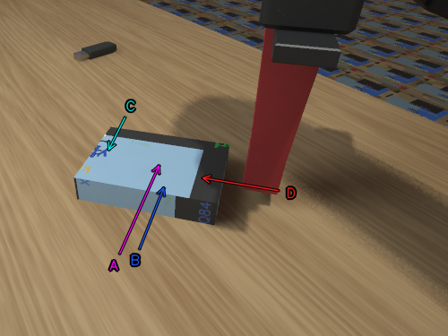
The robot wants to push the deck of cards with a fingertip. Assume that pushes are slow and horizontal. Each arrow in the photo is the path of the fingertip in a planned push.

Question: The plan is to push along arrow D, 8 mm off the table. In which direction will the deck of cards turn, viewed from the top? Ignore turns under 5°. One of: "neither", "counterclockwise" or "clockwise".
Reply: neither
